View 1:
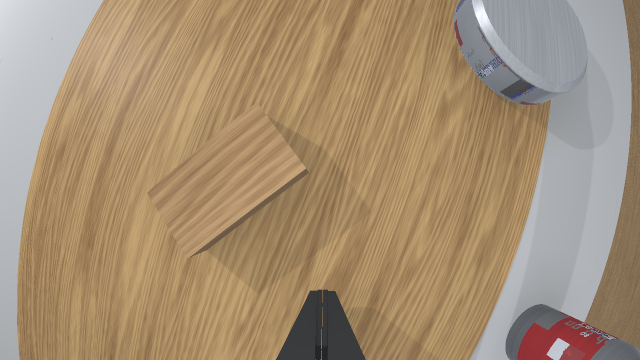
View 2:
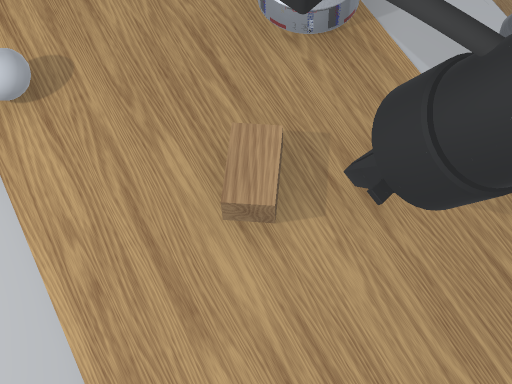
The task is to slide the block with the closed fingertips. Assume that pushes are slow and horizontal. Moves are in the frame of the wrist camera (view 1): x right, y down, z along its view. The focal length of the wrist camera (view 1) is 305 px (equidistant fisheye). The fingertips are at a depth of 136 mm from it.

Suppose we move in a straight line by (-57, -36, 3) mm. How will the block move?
It slides, and turns clockwise by about 25° (seen from above).
